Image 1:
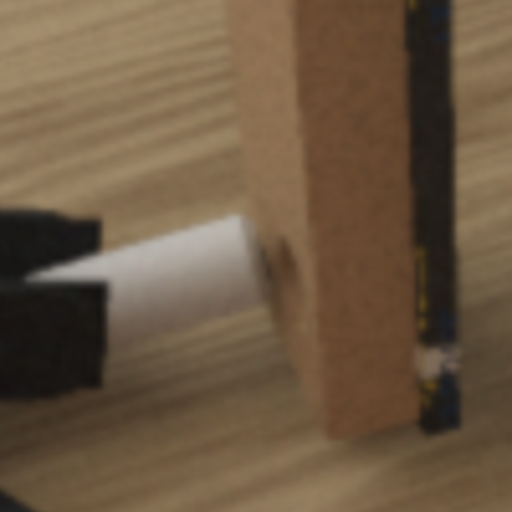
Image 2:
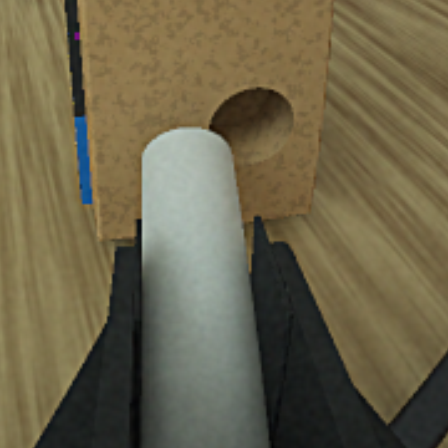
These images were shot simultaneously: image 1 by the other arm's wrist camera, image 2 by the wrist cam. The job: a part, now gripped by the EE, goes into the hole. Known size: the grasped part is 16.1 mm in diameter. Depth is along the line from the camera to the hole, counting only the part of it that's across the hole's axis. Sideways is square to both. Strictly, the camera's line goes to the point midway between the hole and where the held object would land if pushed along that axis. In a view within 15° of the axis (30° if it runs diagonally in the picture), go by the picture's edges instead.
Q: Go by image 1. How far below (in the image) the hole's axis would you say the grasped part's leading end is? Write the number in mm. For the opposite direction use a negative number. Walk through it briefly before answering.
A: Tip at [264, 256], hole at [292, 284]
Gap along the axis ≈ 1.5 mm
Pushed straight in, it lands at [272, 254]
Its miss has a component of 33.6 px toward the top of the picture
Scale that way ≈ 6.02 px/mm
Offset = 33.6 / 6.02 = 5.6 mm
Final answer: -5.6
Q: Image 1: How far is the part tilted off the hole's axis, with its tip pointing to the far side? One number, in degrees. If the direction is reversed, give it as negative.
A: -13
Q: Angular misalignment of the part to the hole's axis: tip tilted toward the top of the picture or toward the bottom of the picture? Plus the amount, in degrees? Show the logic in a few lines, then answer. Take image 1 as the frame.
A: Tip at [264, 256]
20 mm back along its center line: [151, 289]
If it were straight, that would be at [149, 284]
The difference has a component of 5.1 px toward the bottom of the picture
At about 5.93 px/mm, that's 5.1 / 5.93 = 0.9 mm
Its rear end leans asin(0.9 / 20) = 3° that way, so its tip points toward the top of the picture
Final answer: Up, 3°
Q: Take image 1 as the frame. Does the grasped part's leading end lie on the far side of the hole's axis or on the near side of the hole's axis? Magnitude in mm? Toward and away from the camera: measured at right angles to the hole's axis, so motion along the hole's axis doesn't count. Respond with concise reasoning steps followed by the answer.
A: Image 1: tip at [264, 256], hole at [292, 284]
Image 2: tip at [186, 154], hole at [251, 127]
Let g be the gap along the axis, d the offset away from image 1's camera, and s the offset downward in image 1
s ≈ -5.6 mm
In image 1 it looks 3.5 mm out along the axis: 0.98 g + 0.18 d = 3.5
In image 2 it looks -12.4 mm across the axis (right is positive): -0.98 d + 0.2 s = -12.4
Solving: g = 1.5 mm, d = 11.5 mm
Final answer: Far side, 11.5 mm
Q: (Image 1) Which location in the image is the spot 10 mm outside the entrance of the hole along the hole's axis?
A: [233, 298]
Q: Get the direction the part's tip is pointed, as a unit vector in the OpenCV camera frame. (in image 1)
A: [0.96, -0.28, -0.06]
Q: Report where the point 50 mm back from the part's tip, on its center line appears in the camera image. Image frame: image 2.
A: [203, 414]
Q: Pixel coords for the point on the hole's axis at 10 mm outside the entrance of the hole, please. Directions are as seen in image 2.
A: [268, 157]
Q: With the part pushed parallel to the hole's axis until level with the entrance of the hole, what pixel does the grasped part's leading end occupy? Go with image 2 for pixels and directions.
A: [184, 149]
